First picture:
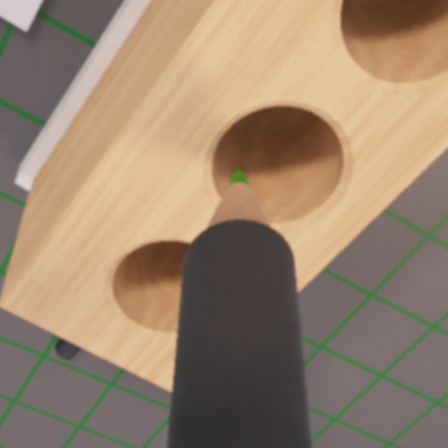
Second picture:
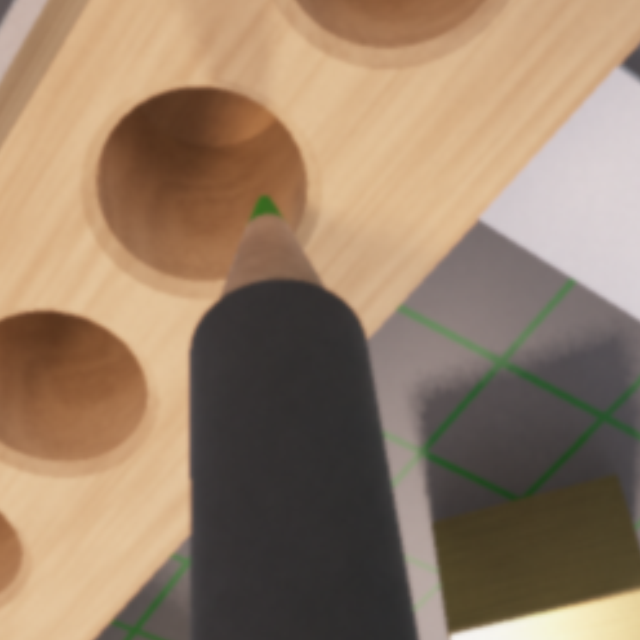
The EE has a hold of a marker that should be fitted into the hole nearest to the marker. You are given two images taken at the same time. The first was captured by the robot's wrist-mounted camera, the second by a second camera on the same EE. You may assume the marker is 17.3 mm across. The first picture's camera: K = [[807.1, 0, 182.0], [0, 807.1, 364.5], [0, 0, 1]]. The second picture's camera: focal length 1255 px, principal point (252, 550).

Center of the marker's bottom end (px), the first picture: (238, 175)
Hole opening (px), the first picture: (277, 172)
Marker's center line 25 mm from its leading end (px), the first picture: (238, 252)
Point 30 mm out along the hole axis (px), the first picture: (292, 271)
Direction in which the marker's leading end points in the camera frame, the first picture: [0.05, -0.67, 0.74]
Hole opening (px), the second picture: (201, 196)
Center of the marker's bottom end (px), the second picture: (264, 201)
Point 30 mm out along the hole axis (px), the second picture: (190, 345)
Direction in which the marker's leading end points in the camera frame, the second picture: [-0.04, -0.71, 0.71]
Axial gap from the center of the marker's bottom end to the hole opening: 1 mm
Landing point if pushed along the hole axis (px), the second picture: (264, 196)
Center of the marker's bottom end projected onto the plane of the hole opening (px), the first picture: (238, 171)

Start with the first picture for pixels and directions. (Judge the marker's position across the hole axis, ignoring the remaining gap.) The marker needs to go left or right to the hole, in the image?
Right

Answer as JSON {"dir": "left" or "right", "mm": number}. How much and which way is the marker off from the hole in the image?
{"dir": "left", "mm": 7}

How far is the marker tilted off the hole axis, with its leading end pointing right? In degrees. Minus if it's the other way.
2

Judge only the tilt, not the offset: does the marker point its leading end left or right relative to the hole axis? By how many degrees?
2° right

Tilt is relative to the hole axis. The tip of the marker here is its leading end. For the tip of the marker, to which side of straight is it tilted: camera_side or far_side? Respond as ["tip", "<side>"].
["tip", "far_side"]

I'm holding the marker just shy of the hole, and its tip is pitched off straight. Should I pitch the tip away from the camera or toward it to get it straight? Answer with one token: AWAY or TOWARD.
TOWARD

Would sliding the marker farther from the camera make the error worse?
No

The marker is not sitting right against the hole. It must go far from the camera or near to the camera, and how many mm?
Far from the camera, by 1 mm.

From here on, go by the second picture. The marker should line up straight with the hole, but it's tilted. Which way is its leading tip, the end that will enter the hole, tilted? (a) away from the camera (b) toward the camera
b

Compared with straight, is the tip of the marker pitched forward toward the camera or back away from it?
The tip is pitched forward toward the camera.
